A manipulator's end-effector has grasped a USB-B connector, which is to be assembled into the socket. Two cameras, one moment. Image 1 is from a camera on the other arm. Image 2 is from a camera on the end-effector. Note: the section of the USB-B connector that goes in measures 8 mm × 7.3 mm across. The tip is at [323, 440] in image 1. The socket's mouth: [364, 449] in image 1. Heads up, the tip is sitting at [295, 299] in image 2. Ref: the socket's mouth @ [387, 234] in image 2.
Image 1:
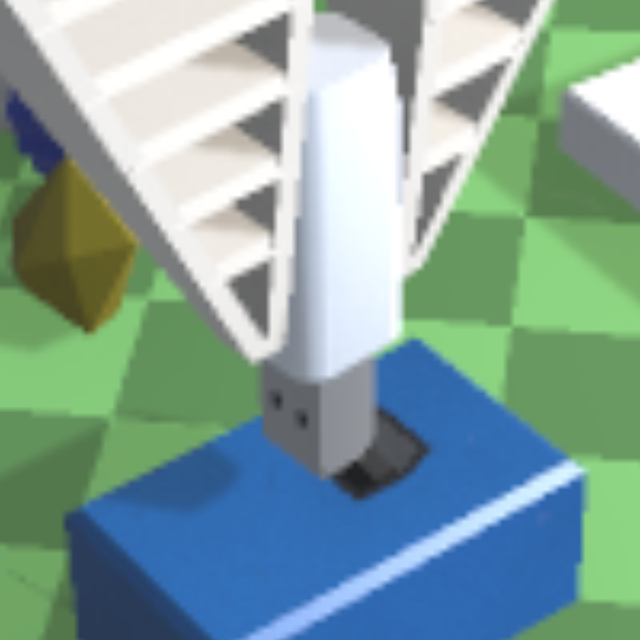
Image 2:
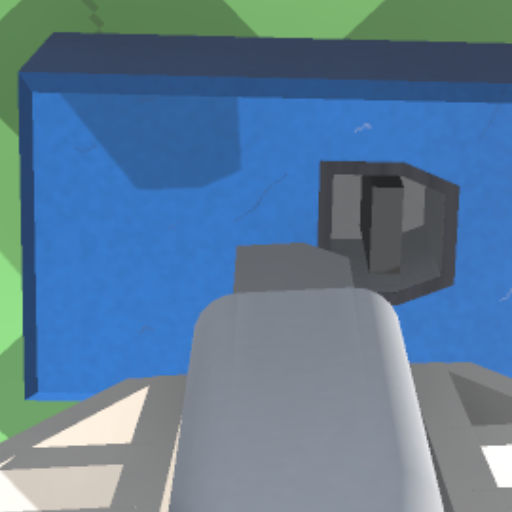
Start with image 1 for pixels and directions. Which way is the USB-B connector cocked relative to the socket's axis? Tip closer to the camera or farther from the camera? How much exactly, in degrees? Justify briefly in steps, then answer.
If it were straight, the USB-B connector would be seen about 48° from end-on
It's seen about 48° from end-on
Its tail end leans 48 - 48 = 0°
Answer: 0 deg
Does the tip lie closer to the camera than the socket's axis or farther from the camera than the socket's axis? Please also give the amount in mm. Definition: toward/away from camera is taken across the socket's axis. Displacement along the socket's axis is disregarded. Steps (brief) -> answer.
Image 1: tip at [323, 440], socket at [364, 449]
Image 2: tip at [295, 299], socket at [387, 234]
Let g be the gap along the axis, d the offset away from image 1's camera, and s the offset to the right in image 1
s ≈ -3.7 mm
In image 1 it looks 0.8 mm out along the axis: 0.74 g + 0.67 d + 0.01 s = 0.8
In image 2 it looks 2.6 mm out along the axis: 0.32 g - 0.57 d + 0.76 s = 2.6
Solving: g = 6.4 mm, d = -5.9 mm
Answer: 5.9 mm closer
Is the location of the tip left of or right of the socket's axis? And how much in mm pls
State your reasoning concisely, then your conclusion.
Tip at [323, 440], socket at [364, 449]
Gap along the axis ≈ 6.5 mm
Pushed straight in, it lands at [324, 494]
Its miss has a component of 41.1 px left
Scale that way ≈ 11.11 px/mm
Offset = 41.1 / 11.11 = 3.7 mm
Answer: 3.7 mm left
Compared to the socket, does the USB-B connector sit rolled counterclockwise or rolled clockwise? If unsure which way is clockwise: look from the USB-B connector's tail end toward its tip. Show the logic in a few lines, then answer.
Across its tip, its midline runs from [291, 459] to [354, 421]
Matched to the socket, that would run from [289, 457] to [356, 423]
So it's rolled about 4° counterclockwise
Answer: counterclockwise
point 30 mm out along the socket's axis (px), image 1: [361, 182]
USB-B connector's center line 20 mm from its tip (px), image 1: [318, 260]
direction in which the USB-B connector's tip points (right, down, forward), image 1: [0.05, 0.79, 0.61]
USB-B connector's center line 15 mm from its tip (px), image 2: [299, 394]
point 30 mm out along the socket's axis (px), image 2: [435, 419]
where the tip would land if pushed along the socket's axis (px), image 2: [293, 267]
